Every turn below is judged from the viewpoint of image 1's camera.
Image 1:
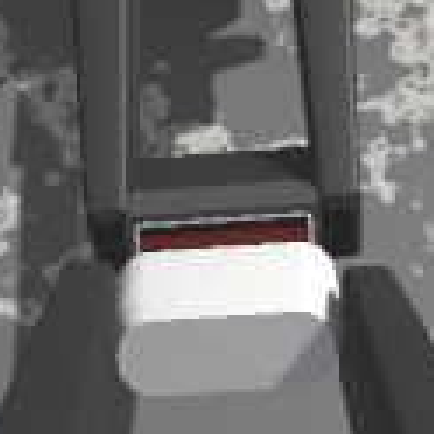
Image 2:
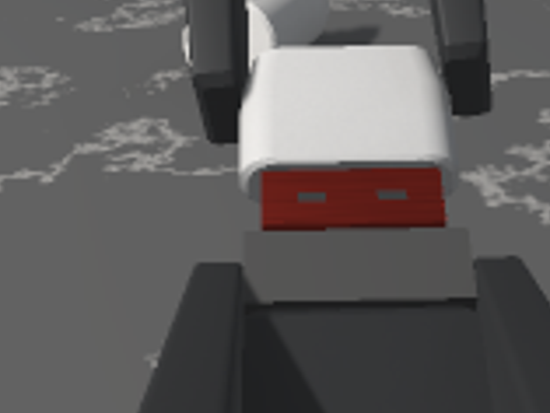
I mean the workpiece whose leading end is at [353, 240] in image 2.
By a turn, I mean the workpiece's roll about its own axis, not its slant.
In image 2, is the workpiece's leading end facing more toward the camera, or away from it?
Toward
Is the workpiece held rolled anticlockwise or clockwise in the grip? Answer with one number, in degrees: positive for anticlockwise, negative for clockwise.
6.1
